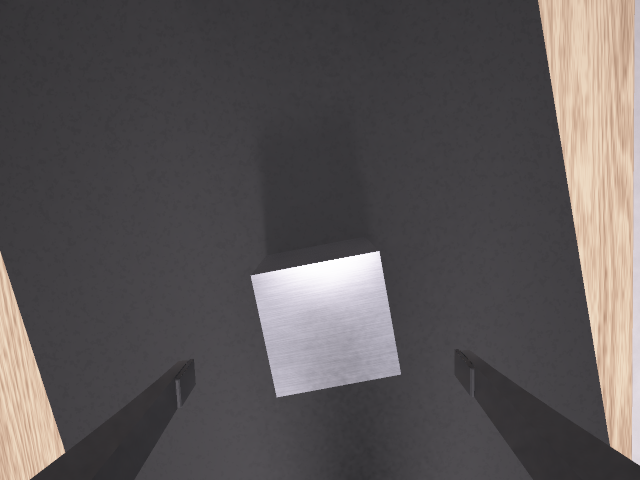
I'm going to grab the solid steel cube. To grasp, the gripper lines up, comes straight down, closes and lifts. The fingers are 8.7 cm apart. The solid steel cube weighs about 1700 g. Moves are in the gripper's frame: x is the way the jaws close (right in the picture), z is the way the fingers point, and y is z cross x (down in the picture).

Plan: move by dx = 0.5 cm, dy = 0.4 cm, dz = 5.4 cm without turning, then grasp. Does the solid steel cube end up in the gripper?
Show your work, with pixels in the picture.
Open fingertips: (238, 330) and (427, 323)
Their height above the table: 6.5 cm
Way in: clear.
Between the pads: nothing. They close 0.5 cm short of it.
Answer: No.

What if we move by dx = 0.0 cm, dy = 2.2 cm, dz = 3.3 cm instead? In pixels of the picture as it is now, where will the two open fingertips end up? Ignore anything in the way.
(221, 387) and (429, 379)

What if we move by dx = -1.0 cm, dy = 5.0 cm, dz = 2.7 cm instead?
(198, 461) and (409, 453)

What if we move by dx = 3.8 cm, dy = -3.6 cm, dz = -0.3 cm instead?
(302, 262) and (574, 252)

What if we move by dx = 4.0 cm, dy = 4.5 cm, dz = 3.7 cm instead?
(317, 432) and (519, 424)

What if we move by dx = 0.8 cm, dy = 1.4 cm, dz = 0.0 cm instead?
(223, 410) and (478, 401)

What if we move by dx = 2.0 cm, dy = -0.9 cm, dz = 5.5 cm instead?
(271, 300) and (460, 293)

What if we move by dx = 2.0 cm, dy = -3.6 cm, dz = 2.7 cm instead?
(260, 251) and (484, 243)
